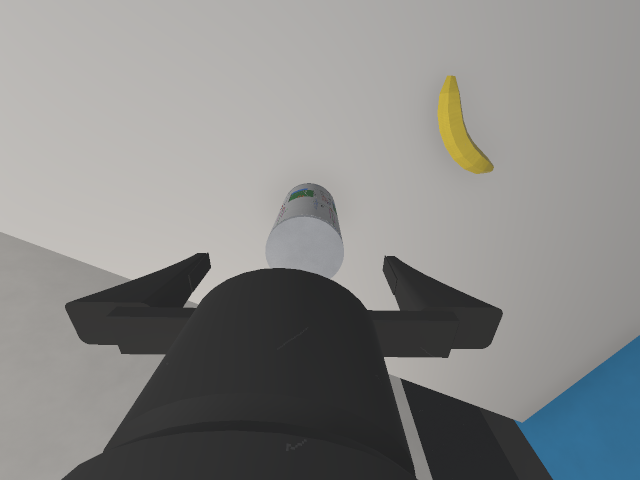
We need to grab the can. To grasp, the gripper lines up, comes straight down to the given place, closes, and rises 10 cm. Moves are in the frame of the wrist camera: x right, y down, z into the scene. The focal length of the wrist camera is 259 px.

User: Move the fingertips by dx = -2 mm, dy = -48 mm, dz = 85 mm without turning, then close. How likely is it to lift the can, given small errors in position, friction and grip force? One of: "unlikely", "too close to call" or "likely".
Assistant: unlikely

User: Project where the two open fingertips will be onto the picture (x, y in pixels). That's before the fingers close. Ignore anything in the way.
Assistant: (249, 197) and (357, 199)
